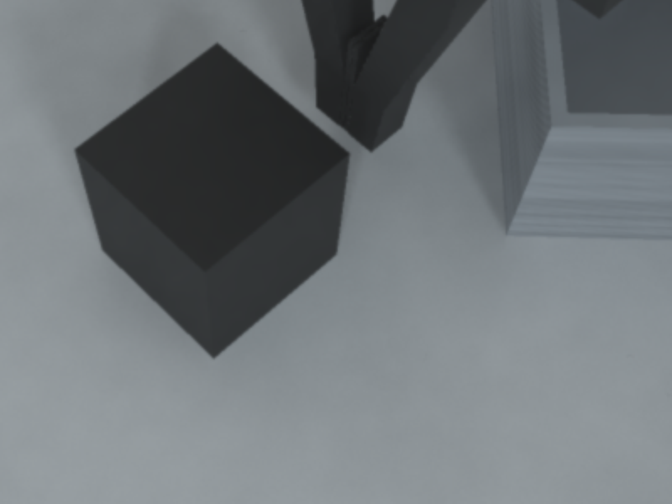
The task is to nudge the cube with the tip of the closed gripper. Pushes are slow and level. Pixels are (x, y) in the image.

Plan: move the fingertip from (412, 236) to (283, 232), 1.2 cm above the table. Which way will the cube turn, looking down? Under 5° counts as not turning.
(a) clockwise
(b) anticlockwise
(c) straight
c
